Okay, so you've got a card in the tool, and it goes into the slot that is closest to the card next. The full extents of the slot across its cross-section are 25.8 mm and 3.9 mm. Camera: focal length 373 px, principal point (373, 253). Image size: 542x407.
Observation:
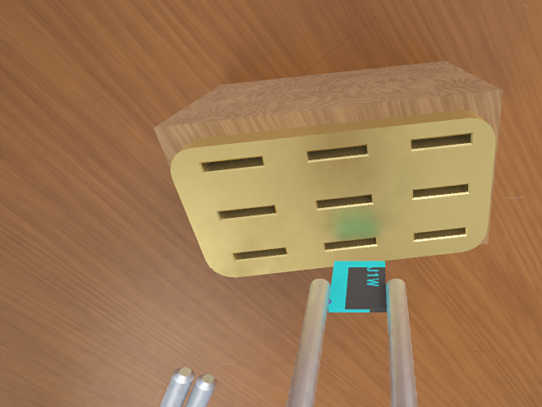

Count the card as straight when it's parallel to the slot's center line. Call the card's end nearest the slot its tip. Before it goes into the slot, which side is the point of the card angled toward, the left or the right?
It's angled toward the right.

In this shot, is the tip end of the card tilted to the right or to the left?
It's tilted to the right.

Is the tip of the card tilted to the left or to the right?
The tip is tilted to the right.

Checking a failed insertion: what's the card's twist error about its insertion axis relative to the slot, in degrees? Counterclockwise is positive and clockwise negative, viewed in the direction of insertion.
-5°

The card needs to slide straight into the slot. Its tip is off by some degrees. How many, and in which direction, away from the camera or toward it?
3 degrees, toward the camera.

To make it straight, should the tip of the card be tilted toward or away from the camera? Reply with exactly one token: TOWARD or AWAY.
AWAY

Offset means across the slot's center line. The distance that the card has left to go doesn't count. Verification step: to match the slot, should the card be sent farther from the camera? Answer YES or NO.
NO

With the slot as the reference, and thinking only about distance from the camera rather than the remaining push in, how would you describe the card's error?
Further from the camera than the target

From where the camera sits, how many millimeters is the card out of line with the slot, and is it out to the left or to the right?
4.1 mm, to the right

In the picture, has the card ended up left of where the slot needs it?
No

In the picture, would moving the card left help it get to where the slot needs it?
Yes
